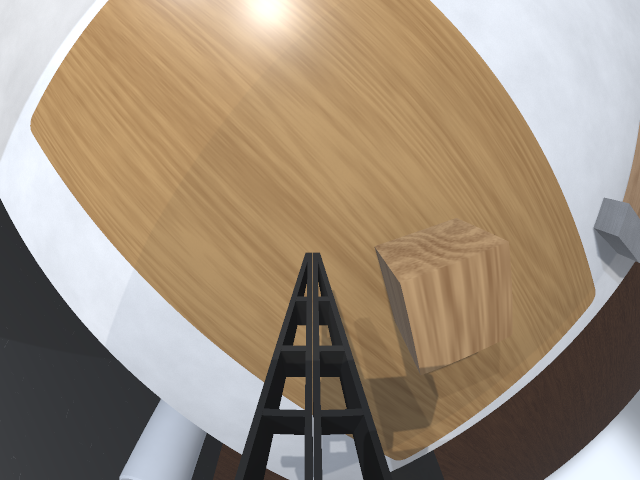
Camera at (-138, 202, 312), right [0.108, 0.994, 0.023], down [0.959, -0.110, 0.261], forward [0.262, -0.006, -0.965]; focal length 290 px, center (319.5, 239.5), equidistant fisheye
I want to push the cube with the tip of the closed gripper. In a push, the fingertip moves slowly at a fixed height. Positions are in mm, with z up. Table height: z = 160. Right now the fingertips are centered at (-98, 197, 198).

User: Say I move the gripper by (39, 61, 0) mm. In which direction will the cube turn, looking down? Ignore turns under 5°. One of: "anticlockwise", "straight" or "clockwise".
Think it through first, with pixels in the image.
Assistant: The push goes from (312, 260) to (444, 320).
In the image, it goes mostly right.
The center of mass is at (443, 290). Projected to the push's height, it's at (452, 299).
The push's line passes below the center of mass.
Pushing right, below the center of mass, turns it counterclockwise.
Answer: anticlockwise
